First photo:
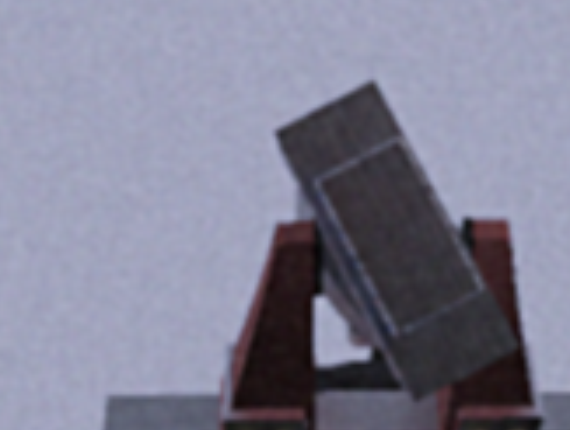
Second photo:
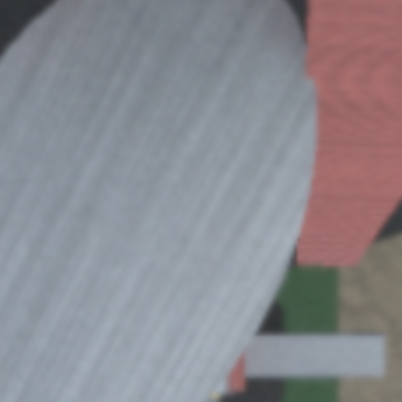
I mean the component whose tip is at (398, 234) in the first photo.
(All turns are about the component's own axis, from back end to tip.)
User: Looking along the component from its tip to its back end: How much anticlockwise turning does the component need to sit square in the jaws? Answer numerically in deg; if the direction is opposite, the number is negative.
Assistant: -27
